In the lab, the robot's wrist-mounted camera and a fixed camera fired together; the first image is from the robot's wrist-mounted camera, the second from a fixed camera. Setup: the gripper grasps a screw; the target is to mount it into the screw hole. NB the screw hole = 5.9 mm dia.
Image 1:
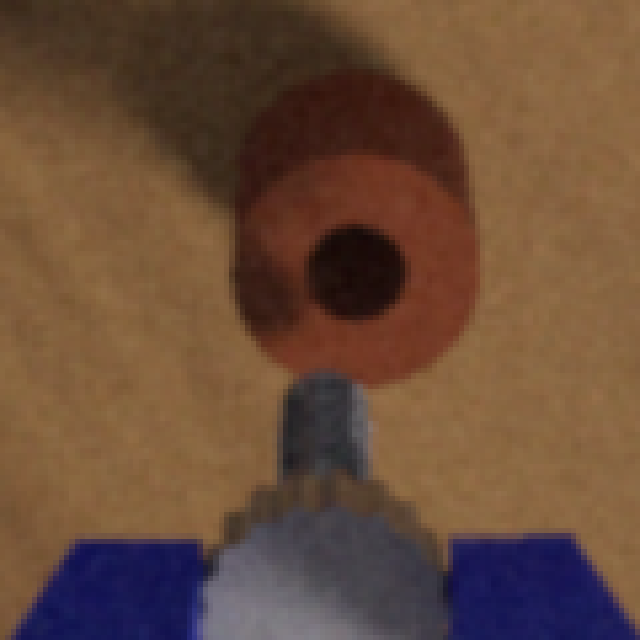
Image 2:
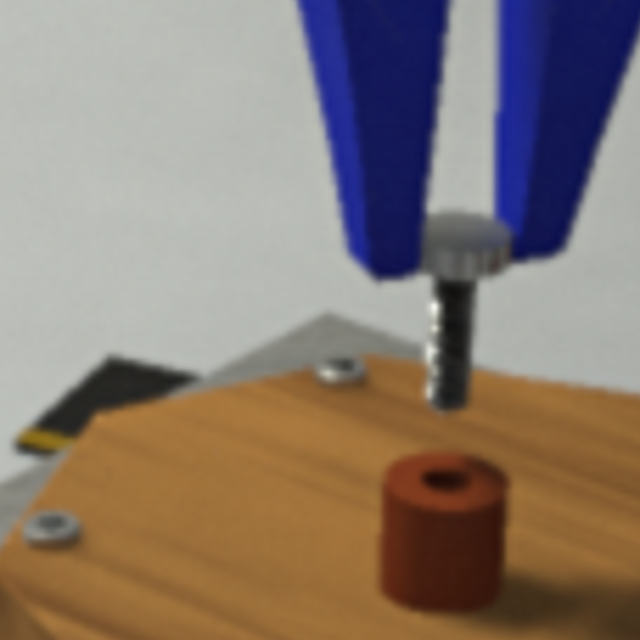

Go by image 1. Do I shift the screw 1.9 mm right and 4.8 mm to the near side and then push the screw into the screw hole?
Yes. It's already straight, so go ahead.
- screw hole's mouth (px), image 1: [355, 273]
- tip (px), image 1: [324, 410]
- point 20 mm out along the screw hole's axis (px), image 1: [361, 442]
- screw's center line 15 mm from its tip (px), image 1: [324, 552]
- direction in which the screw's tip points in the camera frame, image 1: [-0.02, -0.20, 0.98]
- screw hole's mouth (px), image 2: [446, 480]
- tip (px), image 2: [447, 404]
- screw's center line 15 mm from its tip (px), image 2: [455, 283]
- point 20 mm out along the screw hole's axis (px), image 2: [457, 319]
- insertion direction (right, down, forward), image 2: [-0.02, 0.89, 0.45]
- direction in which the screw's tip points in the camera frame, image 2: [-0.02, 0.89, 0.45]
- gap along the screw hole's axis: 7.1 mm
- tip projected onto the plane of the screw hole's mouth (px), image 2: [443, 459]
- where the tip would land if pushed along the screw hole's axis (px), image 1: [323, 352]
